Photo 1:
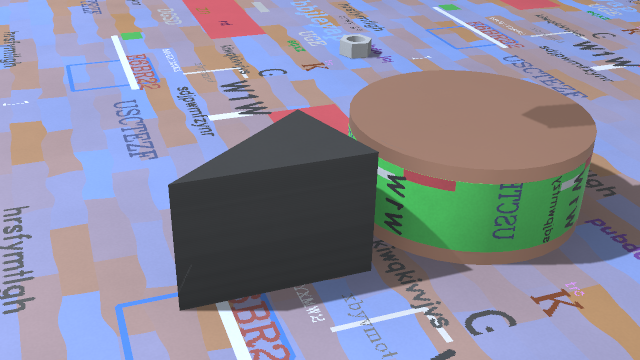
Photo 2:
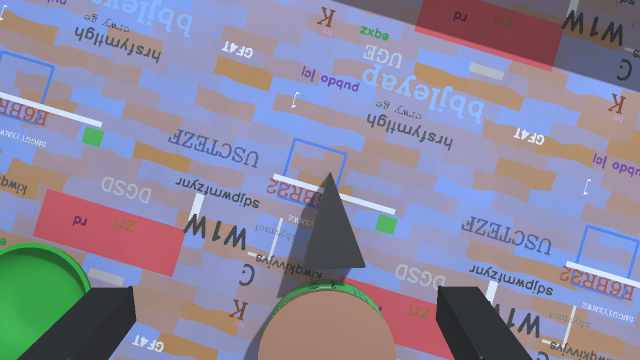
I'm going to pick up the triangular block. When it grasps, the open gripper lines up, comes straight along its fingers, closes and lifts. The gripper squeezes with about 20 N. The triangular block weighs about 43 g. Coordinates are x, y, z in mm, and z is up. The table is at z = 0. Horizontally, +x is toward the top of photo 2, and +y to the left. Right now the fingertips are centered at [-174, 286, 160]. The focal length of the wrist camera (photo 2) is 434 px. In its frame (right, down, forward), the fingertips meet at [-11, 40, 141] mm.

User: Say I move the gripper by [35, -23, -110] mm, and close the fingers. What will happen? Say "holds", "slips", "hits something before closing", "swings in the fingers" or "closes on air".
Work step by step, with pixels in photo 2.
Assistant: Open fingertips: [254, 192] and [423, 192]
Their height above the table: 50 mm
Way in: clear.
Between the pads: nothing. They close 6 mm short of it.
Answer: closes on air

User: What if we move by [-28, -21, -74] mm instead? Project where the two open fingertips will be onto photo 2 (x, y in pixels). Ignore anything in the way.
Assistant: [239, 319] and [437, 319]
